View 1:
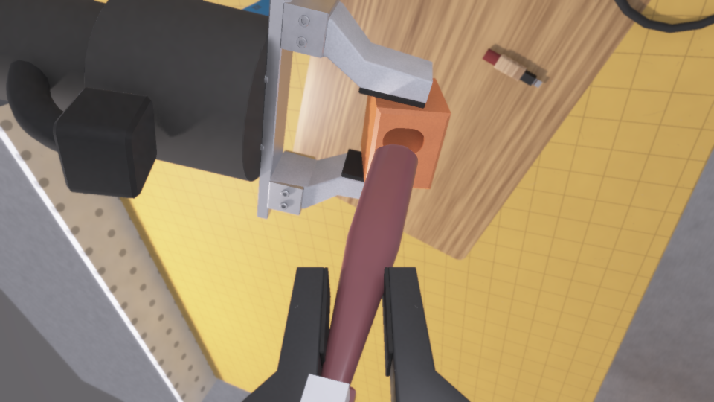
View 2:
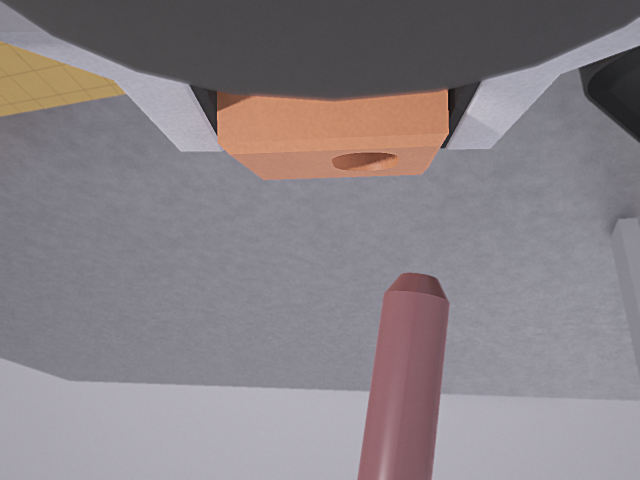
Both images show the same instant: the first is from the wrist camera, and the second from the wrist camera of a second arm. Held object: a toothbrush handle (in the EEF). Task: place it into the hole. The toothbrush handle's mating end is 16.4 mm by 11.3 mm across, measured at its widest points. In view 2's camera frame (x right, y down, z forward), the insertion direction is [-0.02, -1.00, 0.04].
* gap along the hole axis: 22.9 mm
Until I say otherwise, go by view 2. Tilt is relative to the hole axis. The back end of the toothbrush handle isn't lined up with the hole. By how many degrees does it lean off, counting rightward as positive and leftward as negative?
-9°
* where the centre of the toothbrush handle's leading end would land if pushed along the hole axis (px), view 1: x=391, y=121
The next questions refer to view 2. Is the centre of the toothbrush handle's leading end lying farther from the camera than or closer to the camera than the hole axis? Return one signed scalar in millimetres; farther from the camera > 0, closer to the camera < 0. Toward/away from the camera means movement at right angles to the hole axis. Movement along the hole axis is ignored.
-6.5
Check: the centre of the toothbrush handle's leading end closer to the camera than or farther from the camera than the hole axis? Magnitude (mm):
closer, 6.5 mm
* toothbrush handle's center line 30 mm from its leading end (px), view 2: x=396, y=460
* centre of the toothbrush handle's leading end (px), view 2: x=418, y=280
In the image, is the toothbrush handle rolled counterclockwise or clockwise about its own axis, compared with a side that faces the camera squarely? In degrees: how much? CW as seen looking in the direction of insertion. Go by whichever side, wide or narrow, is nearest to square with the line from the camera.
counterclockwise, 1 degree
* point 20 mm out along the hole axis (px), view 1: x=410, y=168
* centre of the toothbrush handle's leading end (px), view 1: x=397, y=151
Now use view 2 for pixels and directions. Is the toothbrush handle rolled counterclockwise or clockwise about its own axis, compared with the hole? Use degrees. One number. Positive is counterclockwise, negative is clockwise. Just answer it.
6
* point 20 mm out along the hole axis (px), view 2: x=367, y=264
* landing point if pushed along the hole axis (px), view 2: x=415, y=153
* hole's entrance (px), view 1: x=403, y=141
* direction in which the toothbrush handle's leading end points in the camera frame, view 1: [0.24, -0.71, 0.66]
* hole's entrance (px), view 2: x=365, y=162
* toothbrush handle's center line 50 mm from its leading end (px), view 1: x=368, y=260
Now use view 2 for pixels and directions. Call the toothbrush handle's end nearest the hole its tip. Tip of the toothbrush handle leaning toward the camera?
No
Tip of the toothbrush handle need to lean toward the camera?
Yes
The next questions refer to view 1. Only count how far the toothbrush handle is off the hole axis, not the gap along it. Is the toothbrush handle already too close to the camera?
Yes
